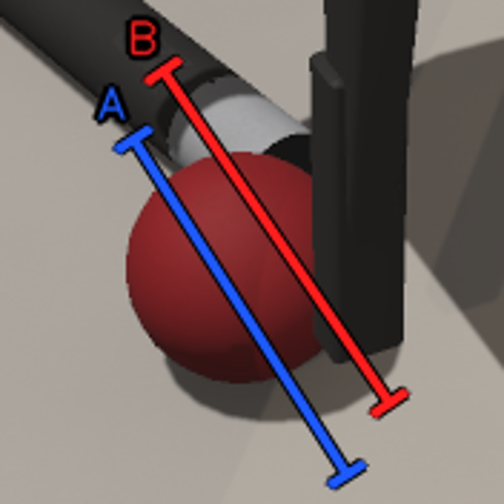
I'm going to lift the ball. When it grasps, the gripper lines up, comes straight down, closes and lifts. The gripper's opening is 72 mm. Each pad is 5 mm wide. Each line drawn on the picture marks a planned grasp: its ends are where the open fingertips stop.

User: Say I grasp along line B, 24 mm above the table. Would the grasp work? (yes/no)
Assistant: no
